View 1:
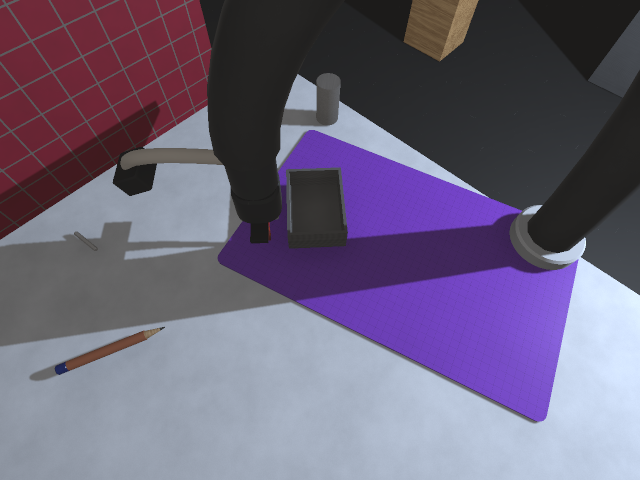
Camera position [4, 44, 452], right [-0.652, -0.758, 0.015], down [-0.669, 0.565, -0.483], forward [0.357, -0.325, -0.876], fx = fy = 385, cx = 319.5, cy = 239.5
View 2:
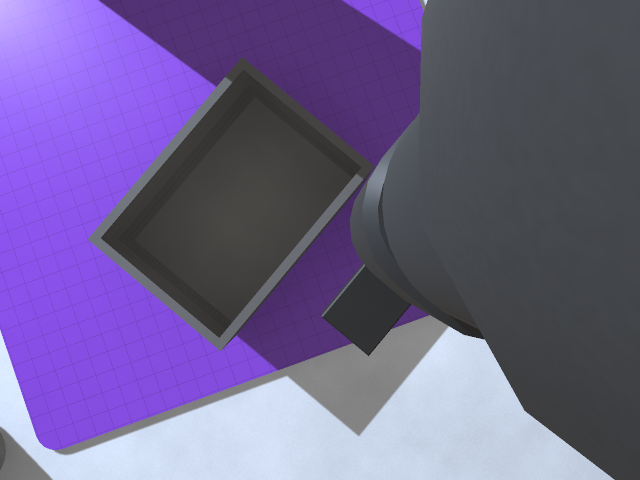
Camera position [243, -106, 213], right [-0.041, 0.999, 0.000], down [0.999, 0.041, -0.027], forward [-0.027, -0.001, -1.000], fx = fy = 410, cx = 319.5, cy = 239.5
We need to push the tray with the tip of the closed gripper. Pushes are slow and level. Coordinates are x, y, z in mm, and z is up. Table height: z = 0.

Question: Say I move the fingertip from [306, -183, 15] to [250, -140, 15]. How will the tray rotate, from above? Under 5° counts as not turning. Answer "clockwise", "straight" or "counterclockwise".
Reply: counterclockwise
